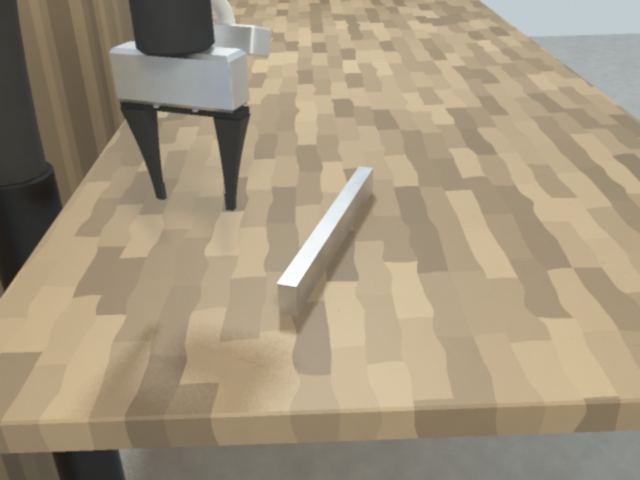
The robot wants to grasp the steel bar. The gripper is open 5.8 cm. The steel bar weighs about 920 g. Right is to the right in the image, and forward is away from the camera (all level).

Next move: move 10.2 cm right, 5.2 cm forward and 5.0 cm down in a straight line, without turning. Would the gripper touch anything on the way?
No
